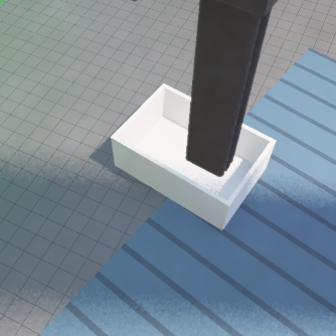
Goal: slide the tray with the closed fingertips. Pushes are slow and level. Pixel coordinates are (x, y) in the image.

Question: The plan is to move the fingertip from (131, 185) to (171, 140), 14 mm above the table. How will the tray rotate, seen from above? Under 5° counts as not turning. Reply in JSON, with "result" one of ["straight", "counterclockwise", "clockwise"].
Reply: {"result": "clockwise"}
